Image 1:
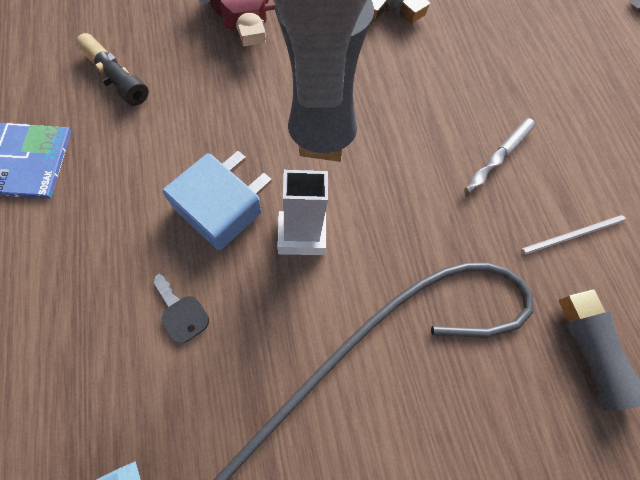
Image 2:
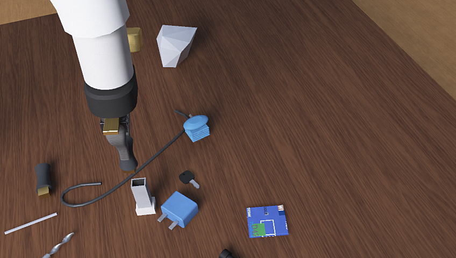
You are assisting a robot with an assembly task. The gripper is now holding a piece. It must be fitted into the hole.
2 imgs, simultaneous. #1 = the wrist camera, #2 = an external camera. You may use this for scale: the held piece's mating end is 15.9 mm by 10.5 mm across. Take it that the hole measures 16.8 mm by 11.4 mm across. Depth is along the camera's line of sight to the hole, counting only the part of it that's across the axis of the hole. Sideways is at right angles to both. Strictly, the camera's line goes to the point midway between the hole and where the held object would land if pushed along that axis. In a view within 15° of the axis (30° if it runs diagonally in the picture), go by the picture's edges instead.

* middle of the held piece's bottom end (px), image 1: [322, 148]
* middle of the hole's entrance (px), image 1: [305, 184]
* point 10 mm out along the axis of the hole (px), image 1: [306, 173]
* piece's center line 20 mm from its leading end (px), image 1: [322, 113]
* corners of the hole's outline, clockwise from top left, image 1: [287, 173], [324, 174], [324, 196], [286, 195]
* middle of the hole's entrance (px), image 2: [138, 182]
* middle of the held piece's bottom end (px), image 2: [130, 170]
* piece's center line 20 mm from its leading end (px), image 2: [128, 161]
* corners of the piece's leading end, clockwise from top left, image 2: [125, 167], [136, 167], [134, 173], [123, 173]
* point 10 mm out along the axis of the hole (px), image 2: [136, 178]
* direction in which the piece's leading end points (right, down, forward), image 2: [-0.02, 0.68, 0.73]
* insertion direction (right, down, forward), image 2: [0.05, 0.69, 0.72]
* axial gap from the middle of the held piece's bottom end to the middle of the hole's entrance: 29 mm
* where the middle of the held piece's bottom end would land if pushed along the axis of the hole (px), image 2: [134, 183]
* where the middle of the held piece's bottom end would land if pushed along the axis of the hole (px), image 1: [317, 184]

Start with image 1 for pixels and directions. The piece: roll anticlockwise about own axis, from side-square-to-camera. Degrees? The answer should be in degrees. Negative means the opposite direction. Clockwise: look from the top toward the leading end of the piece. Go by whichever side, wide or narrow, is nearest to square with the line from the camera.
-8.5

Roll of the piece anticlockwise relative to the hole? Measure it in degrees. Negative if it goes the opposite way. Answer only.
-9.4

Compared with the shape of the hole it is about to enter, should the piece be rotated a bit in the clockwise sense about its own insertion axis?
No

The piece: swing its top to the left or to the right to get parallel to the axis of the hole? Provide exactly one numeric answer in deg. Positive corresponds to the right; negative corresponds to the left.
3.9

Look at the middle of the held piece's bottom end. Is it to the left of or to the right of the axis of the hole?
right

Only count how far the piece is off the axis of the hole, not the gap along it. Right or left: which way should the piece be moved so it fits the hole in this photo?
left

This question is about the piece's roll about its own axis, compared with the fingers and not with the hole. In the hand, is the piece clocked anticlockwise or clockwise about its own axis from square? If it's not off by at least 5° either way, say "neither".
clockwise

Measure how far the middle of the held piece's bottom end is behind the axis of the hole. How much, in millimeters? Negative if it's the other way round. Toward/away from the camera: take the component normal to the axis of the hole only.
1

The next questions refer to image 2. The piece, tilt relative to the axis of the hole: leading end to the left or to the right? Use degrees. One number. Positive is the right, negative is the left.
-3.4

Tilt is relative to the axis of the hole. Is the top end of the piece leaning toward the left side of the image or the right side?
Right side
